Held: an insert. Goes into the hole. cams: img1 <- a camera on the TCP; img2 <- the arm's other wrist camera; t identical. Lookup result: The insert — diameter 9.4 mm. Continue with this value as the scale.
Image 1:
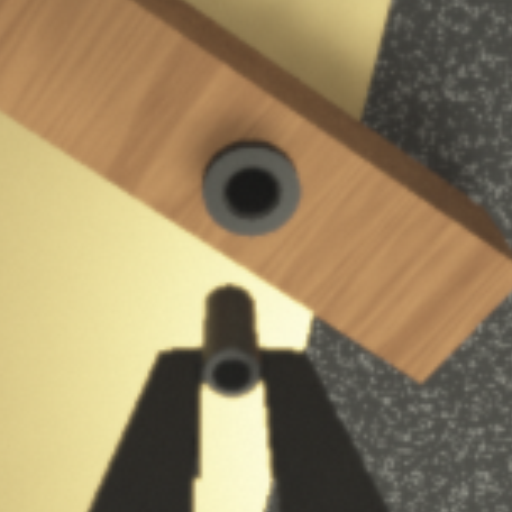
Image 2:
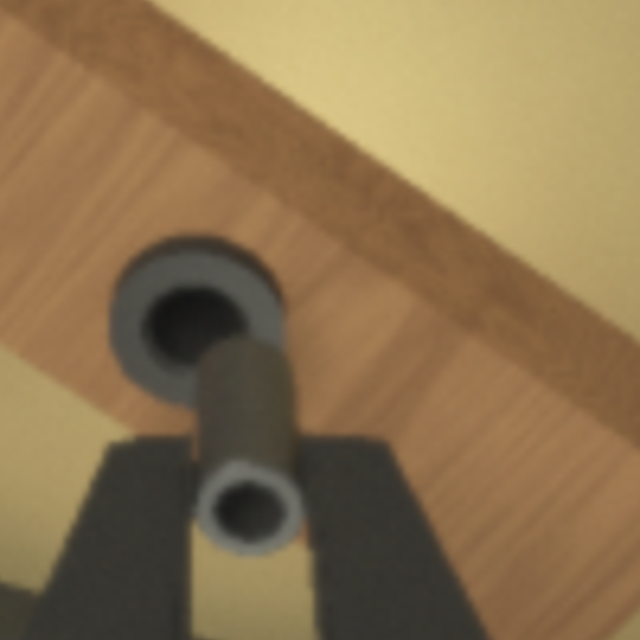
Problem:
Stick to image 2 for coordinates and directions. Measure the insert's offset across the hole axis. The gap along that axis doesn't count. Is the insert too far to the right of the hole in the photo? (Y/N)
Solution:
Y

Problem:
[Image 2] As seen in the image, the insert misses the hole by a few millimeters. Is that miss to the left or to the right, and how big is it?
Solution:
To the right, 5.2 mm

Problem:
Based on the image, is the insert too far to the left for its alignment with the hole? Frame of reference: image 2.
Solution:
No

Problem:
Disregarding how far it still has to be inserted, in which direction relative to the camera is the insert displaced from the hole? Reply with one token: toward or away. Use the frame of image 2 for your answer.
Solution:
toward

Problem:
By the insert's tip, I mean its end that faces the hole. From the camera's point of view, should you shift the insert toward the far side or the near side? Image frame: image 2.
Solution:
The far side

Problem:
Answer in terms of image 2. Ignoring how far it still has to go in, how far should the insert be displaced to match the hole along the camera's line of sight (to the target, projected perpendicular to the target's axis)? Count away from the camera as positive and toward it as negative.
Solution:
+10.5 mm
